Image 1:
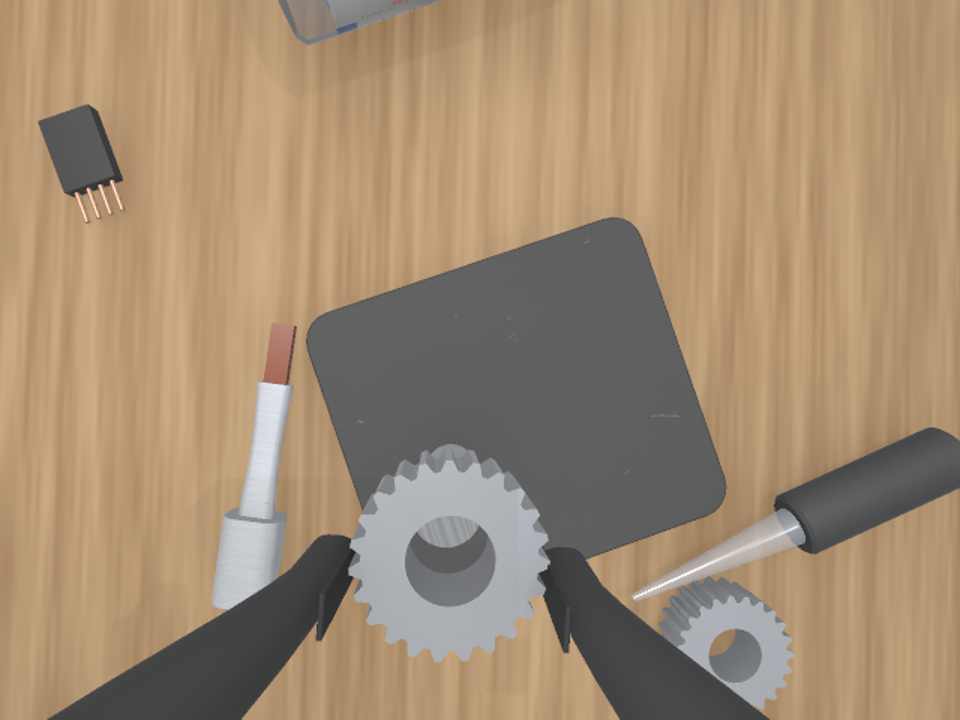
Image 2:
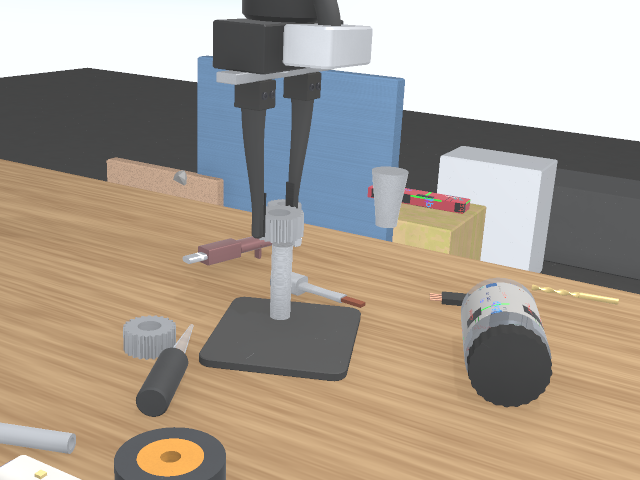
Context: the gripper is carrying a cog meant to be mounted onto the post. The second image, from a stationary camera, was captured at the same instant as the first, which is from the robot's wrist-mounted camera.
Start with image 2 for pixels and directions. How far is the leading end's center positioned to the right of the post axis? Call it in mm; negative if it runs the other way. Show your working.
Leading end at (279, 234), post at (282, 244)
Gap along the axis ≈ 6.4 mm
Pushed straight on, it lands at (278, 243)
Its miss has a component of 3.7 px left
Scale that way ≈ 1.5 px/mm
Offset = 3.7 / 1.5 = 2.5 mm
Answer: -2.5
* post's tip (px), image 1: (446, 512)
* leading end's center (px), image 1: (448, 534)
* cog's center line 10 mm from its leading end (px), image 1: (449, 550)
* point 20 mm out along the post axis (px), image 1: (443, 542)
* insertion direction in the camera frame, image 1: [-0.03, 0.01, 1.00]
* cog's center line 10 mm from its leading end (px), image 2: (279, 220)
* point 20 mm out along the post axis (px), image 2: (283, 215)
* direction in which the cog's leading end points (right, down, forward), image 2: [-0.03, 0.94, 0.35]
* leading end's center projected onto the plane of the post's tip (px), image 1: (449, 525)
